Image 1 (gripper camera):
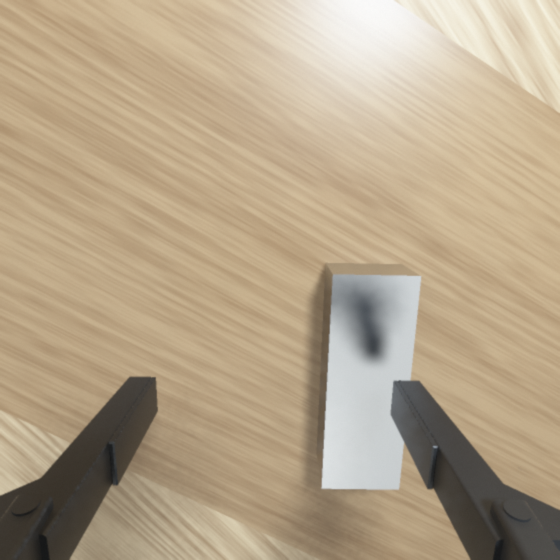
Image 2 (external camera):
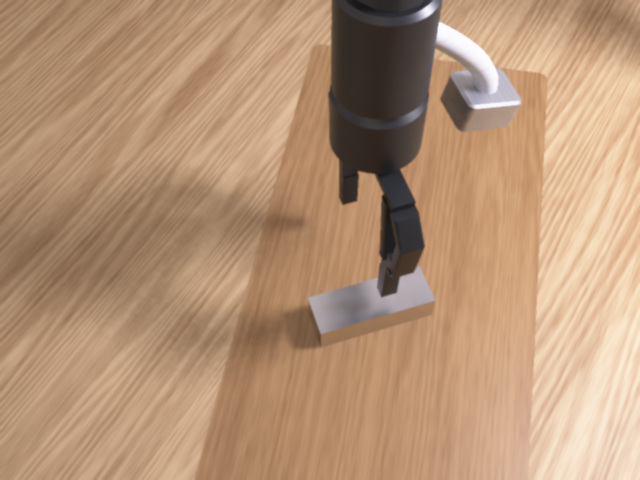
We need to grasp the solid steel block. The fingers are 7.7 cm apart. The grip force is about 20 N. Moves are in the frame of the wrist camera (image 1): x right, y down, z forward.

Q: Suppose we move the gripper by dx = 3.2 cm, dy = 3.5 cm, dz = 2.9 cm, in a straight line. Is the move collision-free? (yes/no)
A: yes

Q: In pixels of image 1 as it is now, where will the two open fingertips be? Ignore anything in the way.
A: (260, 461) and (451, 463)

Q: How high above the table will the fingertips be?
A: 2.3 cm

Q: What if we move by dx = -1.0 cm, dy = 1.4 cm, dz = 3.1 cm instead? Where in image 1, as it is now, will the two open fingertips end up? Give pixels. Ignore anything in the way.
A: (157, 407) and (346, 409)

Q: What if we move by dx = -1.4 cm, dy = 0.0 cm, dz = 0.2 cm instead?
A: (116, 392) and (347, 395)

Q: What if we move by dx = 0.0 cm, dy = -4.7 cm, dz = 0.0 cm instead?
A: (157, 250) and (391, 254)
